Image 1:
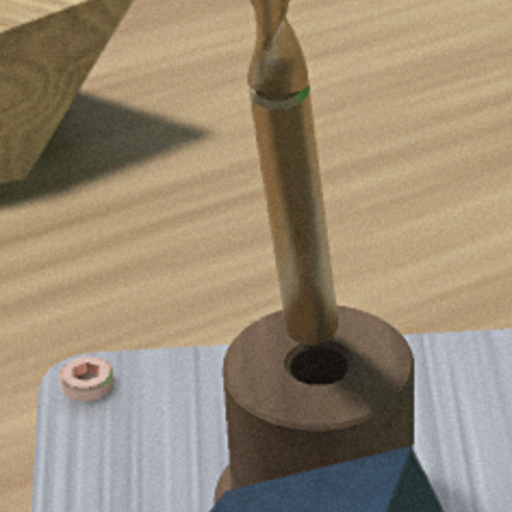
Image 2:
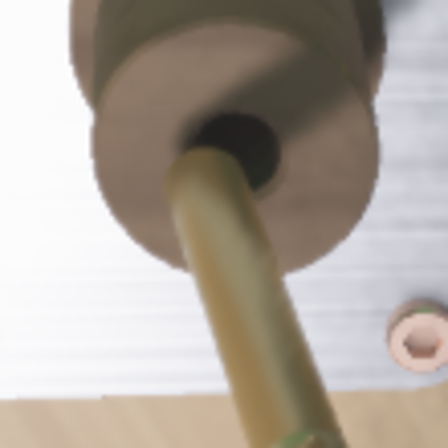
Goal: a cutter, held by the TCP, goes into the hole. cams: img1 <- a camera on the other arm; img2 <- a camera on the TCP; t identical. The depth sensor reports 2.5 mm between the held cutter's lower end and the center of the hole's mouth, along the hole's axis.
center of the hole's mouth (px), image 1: (319, 362)
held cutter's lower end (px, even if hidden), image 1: (312, 328)
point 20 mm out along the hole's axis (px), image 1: (313, 203)
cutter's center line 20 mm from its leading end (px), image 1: (293, 189)
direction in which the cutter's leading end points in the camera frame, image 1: [-0.01, 0.63, 0.78]
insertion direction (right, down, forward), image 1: [-0.06, 0.74, 0.67]
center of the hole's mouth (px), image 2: (237, 157)
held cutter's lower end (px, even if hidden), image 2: (203, 180)
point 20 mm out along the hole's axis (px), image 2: (248, 300)
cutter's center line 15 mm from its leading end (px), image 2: (246, 301)
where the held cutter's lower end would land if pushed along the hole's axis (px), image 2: (202, 163)
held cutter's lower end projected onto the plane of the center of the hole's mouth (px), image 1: (313, 347)
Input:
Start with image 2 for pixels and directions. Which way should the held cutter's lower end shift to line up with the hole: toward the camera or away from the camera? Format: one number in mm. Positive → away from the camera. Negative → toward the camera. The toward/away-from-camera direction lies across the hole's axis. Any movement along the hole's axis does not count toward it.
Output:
-0.4
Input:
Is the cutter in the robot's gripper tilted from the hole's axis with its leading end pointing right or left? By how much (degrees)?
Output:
9° left
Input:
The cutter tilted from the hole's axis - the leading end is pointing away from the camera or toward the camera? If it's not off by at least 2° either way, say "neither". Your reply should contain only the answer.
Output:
toward
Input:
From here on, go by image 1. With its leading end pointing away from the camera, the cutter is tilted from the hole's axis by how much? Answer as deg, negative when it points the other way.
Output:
9
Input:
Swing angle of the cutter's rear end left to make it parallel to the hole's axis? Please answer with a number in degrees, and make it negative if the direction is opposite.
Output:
-4
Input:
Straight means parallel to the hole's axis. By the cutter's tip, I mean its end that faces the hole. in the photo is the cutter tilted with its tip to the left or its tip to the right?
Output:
right
